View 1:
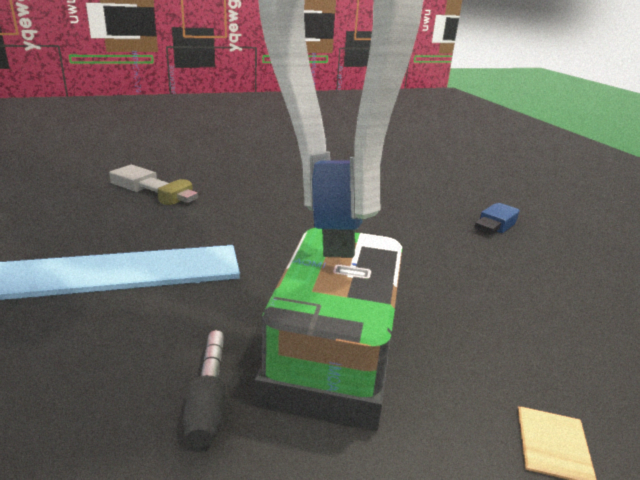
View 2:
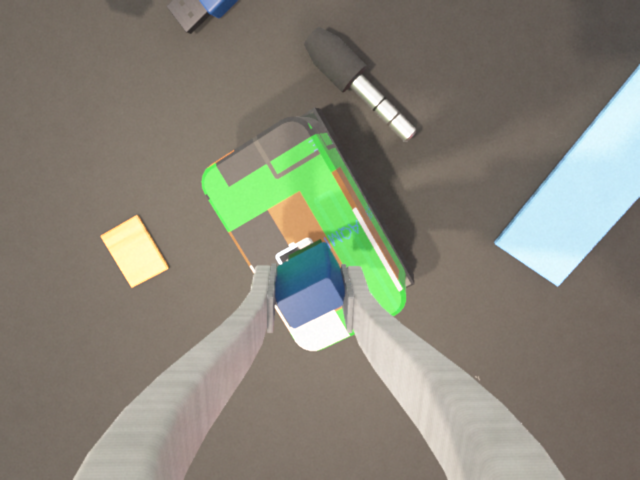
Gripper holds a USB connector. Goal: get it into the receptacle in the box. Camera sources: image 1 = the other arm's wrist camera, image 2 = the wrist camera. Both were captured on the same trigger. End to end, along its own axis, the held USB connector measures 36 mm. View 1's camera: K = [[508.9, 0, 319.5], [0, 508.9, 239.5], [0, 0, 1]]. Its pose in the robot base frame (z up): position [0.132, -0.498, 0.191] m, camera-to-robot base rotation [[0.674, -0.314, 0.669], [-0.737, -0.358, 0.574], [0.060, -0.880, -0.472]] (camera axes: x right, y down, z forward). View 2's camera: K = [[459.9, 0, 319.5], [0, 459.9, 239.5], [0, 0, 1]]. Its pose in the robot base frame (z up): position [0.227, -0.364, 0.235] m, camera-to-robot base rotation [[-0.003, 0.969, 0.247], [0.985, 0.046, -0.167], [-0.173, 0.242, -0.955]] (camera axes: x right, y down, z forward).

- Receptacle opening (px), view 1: (352, 271)
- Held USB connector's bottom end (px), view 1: (339, 256)
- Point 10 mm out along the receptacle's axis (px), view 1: (354, 249)
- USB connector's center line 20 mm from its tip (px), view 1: (337, 205)
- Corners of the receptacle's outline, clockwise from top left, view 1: (337, 265), (368, 270), (367, 277), (335, 272)
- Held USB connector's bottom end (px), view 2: (307, 252)
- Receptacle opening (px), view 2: (297, 254)
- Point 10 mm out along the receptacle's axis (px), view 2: (290, 263)
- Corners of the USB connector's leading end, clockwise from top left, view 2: (288, 255), (320, 238), (327, 249), (294, 266)
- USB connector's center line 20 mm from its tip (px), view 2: (308, 277)
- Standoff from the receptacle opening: 5.9 mm
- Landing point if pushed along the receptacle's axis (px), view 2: (311, 247)
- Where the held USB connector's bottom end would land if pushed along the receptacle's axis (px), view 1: (338, 268)
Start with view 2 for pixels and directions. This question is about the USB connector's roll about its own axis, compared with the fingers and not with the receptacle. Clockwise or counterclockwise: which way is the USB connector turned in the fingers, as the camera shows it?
counterclockwise
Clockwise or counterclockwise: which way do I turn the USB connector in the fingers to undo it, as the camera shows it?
clockwise
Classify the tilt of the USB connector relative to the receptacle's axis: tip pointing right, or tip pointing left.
Left
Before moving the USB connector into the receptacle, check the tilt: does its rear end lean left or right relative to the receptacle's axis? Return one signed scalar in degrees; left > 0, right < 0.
-13
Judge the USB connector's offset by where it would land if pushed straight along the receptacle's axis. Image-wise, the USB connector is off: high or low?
High
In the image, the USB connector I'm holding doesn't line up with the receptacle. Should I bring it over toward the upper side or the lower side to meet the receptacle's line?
lower
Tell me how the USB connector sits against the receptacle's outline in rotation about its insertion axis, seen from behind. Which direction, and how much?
Clockwise, 3 degrees
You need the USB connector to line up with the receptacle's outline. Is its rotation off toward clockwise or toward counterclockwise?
It's off toward clockwise.
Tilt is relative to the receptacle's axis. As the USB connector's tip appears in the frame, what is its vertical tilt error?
Tip tilted up
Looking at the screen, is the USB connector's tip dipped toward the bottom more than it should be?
No
